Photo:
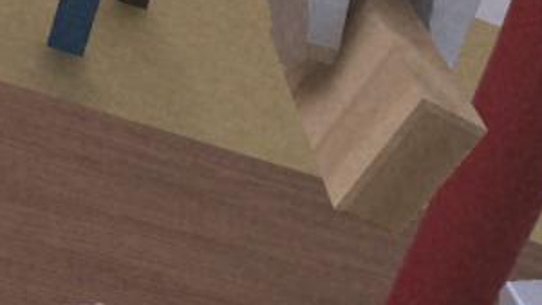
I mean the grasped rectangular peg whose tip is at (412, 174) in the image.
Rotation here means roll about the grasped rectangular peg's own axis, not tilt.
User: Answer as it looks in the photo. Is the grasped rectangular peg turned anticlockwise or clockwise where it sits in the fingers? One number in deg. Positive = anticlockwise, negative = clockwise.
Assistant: -11
